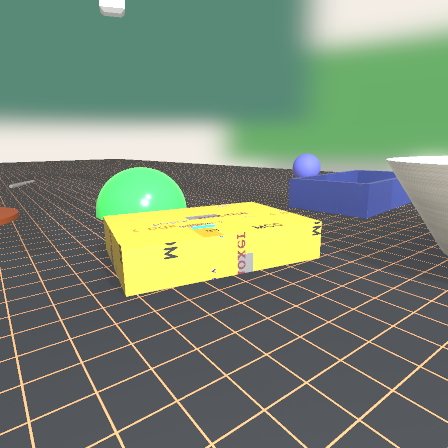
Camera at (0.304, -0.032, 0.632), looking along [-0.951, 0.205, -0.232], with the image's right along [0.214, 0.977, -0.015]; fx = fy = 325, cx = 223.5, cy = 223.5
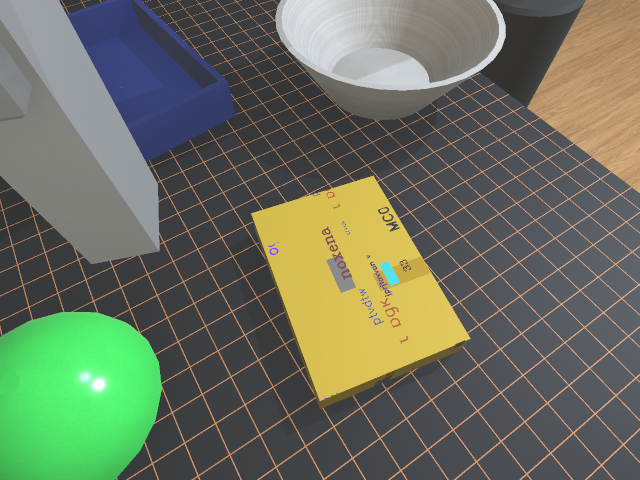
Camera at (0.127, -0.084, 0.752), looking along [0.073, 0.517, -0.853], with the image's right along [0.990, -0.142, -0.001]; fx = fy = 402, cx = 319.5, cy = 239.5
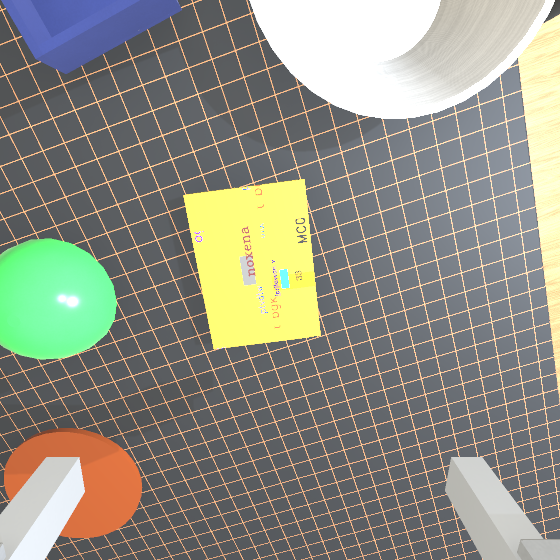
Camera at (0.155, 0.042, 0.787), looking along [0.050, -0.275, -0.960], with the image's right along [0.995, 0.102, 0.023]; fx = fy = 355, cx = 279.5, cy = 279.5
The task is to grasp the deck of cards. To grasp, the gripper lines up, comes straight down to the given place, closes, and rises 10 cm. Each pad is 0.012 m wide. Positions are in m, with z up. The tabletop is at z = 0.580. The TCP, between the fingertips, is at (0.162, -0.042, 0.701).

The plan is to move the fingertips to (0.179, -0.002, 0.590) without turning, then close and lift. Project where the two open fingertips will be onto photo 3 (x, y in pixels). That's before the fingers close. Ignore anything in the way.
(211, 260) and (400, 263)

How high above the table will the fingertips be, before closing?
0.010 m

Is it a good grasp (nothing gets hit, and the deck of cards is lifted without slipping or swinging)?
No.

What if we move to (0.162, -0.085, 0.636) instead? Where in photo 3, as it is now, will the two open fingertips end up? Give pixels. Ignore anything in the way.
(154, 436) and (366, 437)

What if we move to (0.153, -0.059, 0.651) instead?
(123, 410) and (365, 411)

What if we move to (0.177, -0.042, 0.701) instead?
(138, 472) and (494, 471)

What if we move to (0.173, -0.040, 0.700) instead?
(126, 463) and (483, 463)
